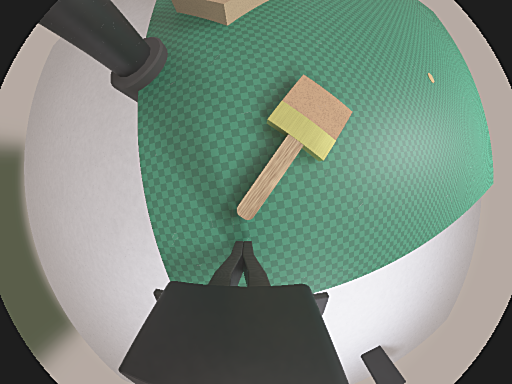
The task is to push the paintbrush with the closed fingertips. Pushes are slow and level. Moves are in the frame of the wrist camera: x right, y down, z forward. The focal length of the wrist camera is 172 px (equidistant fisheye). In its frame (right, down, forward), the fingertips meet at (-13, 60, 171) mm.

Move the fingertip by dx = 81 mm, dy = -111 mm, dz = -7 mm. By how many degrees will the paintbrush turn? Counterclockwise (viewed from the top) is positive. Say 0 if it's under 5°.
20
